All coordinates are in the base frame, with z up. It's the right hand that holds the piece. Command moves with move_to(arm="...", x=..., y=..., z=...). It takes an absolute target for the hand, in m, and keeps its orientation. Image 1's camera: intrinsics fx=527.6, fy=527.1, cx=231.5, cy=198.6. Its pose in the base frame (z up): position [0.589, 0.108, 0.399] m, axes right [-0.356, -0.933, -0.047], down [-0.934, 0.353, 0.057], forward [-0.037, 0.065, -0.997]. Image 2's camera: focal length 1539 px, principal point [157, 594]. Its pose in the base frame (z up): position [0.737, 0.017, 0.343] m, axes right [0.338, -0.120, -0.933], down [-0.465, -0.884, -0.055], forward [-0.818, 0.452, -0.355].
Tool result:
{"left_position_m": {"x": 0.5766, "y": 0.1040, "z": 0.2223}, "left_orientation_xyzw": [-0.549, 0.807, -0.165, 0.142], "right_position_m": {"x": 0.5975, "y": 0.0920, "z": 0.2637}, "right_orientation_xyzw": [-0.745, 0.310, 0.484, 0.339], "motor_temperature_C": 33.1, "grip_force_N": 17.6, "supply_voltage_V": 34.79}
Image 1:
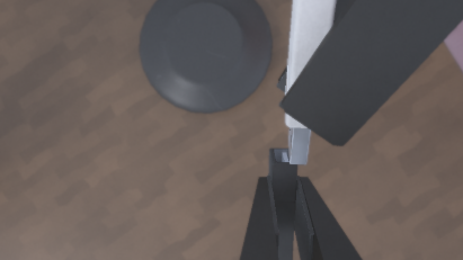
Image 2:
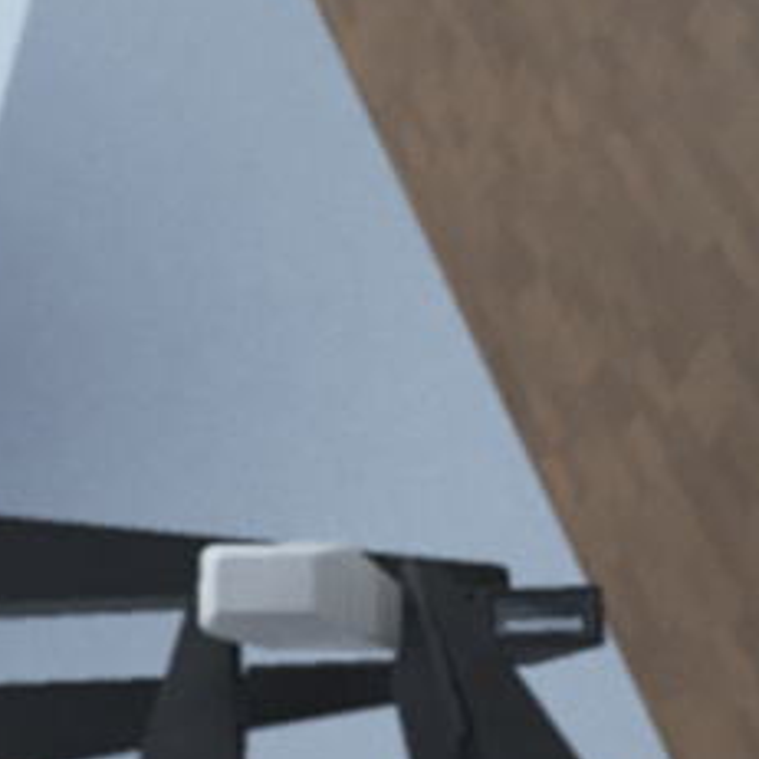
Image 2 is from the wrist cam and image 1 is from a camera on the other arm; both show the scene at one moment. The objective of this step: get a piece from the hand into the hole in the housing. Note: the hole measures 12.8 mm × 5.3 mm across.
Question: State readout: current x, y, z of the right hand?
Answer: {"x": 0.5975, "y": 0.0920, "z": 0.2637}
